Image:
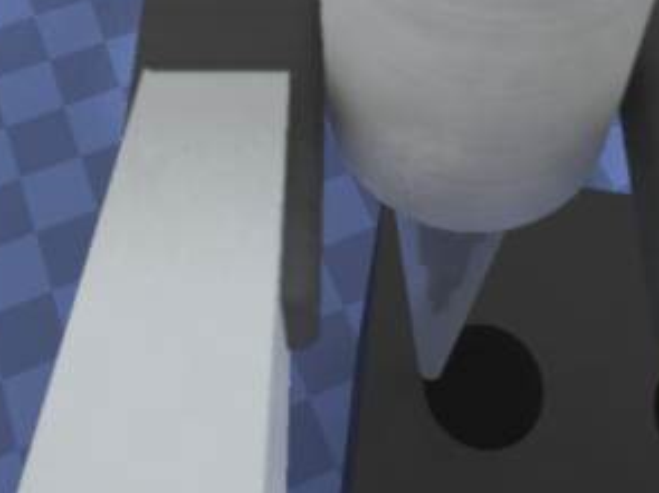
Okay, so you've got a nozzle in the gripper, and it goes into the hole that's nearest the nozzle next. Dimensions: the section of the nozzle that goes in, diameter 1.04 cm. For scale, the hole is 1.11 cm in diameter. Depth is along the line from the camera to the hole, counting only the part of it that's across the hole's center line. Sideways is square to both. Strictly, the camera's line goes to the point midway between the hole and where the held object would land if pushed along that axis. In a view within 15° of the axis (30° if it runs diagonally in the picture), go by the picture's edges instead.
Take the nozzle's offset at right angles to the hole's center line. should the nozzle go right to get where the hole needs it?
yes

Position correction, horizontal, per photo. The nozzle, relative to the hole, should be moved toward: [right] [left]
Right

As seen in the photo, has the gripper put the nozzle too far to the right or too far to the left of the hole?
It has put it too far to the left.

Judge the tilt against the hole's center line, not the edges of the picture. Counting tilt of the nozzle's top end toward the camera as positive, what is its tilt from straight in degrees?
3°

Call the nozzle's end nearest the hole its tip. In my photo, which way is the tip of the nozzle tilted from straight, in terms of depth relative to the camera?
Away from the camera

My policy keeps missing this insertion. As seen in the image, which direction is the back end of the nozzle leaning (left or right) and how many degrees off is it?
Left, 3 degrees

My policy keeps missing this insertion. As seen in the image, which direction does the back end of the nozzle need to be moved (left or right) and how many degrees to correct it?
Right, 3 degrees

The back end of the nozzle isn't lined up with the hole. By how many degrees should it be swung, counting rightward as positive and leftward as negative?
+3°
